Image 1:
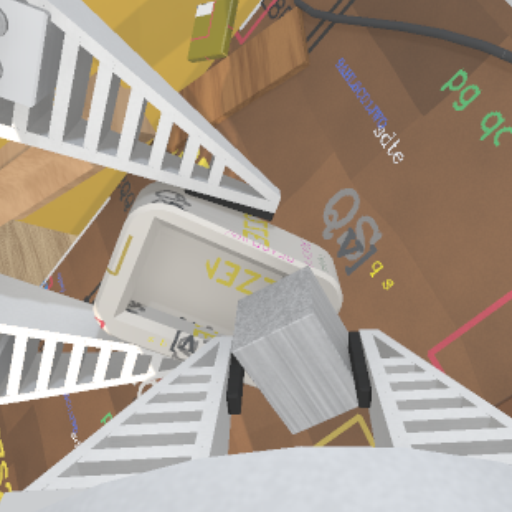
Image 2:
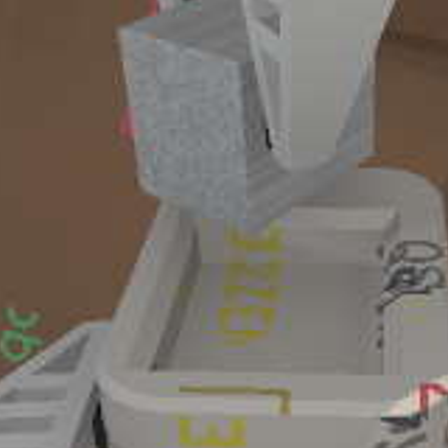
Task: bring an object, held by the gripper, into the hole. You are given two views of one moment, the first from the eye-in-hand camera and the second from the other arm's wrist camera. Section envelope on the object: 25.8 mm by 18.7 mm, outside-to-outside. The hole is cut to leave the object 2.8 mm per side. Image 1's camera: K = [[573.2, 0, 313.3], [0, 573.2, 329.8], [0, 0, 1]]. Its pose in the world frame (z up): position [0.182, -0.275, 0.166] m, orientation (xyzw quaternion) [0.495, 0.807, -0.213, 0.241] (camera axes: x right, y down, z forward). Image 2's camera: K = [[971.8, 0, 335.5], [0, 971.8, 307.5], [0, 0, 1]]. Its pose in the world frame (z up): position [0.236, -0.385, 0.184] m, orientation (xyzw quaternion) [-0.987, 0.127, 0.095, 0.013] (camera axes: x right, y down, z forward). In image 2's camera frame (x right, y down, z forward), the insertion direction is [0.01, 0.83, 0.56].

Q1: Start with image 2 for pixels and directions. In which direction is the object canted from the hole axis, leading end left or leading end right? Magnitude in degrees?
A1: 0 degrees
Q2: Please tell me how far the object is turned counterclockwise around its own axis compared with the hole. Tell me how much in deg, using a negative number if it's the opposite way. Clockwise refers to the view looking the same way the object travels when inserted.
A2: -34
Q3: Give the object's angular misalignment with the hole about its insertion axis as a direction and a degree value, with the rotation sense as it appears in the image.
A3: clockwise 34 deg
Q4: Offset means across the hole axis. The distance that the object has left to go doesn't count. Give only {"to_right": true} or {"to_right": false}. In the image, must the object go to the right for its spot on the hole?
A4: {"to_right": true}
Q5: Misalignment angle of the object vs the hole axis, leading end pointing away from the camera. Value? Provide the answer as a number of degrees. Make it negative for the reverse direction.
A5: +3
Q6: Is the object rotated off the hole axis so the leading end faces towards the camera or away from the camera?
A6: Away
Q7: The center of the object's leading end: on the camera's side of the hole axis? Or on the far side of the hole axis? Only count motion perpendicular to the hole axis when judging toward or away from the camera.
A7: Far side
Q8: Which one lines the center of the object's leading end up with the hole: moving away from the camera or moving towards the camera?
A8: Towards
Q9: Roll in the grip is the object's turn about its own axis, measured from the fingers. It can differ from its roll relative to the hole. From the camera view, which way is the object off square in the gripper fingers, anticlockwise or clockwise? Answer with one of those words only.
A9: anticlockwise
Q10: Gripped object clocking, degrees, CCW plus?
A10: +26°
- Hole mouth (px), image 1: (206, 299)
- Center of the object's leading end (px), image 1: (299, 324)
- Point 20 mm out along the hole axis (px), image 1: (200, 347)
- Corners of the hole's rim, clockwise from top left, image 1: (160, 228), (288, 282), (245, 359), (123, 315)
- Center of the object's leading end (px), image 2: (260, 173)
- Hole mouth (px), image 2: (278, 279)
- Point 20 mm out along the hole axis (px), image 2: (271, 117)
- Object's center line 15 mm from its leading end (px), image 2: (254, 67)
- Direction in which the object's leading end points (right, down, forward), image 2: [0.01, 0.80, 0.60]
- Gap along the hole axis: 2.6 mm
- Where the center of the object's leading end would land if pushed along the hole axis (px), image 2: (261, 190)
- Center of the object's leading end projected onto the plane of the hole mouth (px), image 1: (298, 318)
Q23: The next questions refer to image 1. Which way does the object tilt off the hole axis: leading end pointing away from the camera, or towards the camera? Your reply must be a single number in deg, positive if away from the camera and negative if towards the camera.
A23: +1
